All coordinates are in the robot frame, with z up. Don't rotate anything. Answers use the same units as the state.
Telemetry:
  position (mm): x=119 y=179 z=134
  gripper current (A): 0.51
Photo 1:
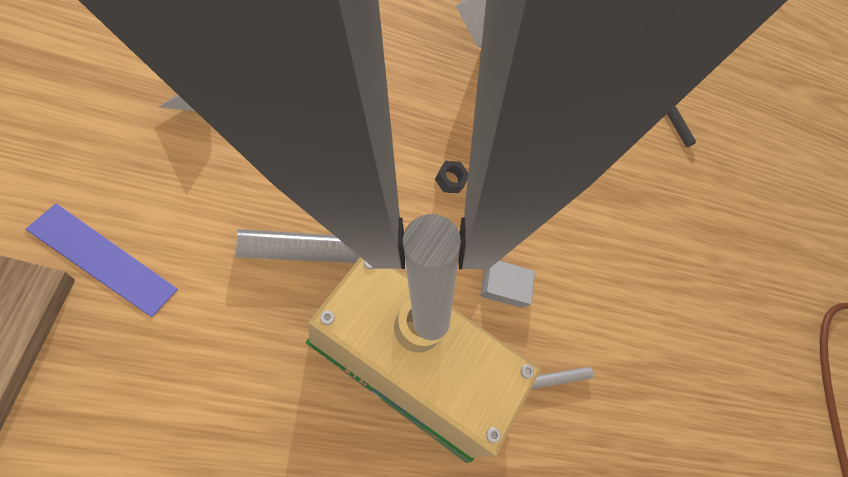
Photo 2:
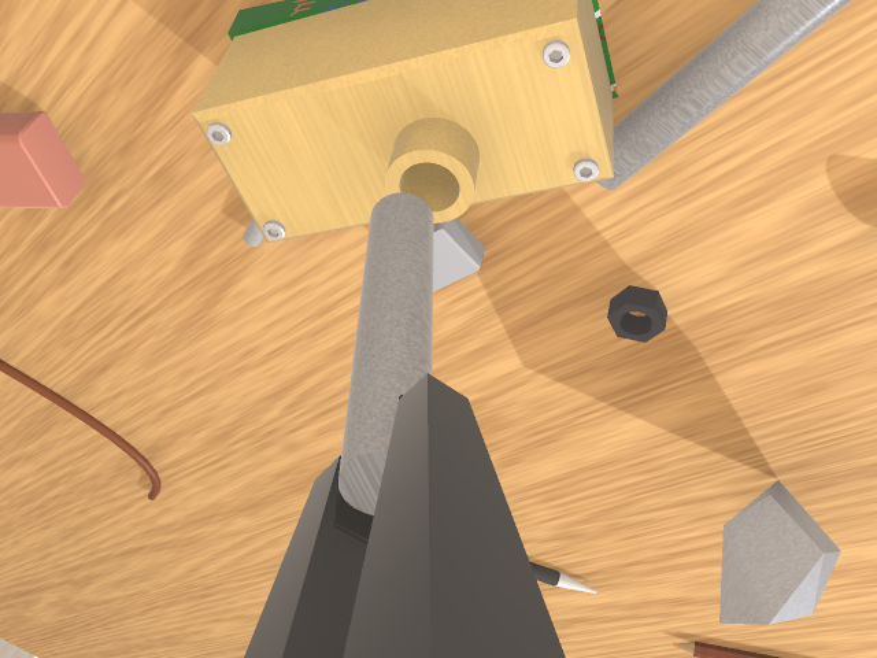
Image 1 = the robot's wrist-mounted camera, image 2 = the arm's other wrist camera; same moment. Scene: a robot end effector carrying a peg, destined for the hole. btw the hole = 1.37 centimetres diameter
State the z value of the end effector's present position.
134 mm
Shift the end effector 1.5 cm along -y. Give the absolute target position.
x=119 y=164 z=134
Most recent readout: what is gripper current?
0.51 A
